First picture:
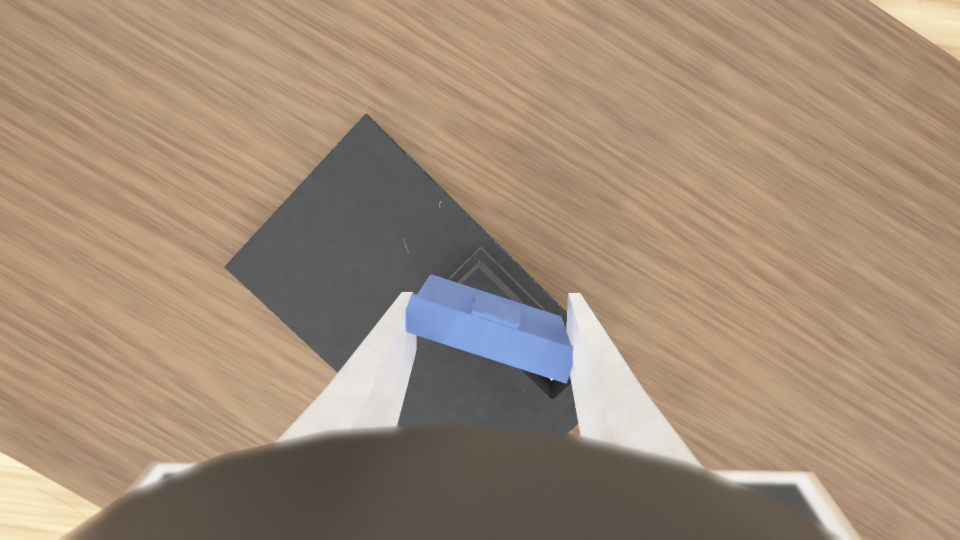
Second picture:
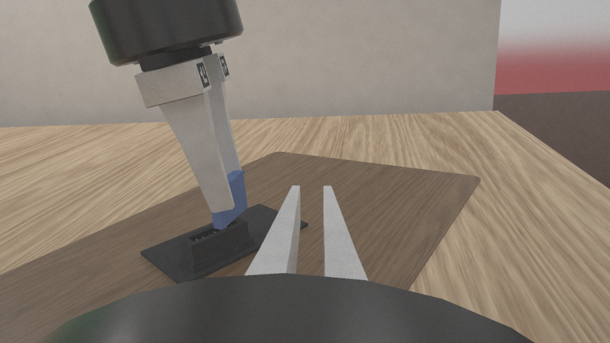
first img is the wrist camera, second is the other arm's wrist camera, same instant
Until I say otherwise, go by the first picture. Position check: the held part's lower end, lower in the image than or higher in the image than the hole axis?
higher

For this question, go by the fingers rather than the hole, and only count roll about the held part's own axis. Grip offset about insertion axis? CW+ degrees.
+18°

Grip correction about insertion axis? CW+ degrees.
-18°

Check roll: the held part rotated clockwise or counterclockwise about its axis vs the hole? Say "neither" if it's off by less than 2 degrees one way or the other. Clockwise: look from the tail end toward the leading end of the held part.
counterclockwise

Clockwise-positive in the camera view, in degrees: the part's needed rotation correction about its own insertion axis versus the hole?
27°
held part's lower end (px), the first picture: [491, 308]
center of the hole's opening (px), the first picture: [516, 345]
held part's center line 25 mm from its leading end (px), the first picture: [489, 338]
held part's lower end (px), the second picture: [231, 217]
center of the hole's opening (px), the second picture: [214, 230]
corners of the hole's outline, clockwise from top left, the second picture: [187, 238], [233, 219], [239, 222], [193, 241]
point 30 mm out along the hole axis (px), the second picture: [207, 185]
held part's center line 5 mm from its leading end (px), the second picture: [230, 210]
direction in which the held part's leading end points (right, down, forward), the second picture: [0.07, 0.94, 0.33]
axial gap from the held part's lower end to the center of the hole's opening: 5.2 mm
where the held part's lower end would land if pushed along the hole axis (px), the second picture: [232, 225]
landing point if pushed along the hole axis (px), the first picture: [492, 303]
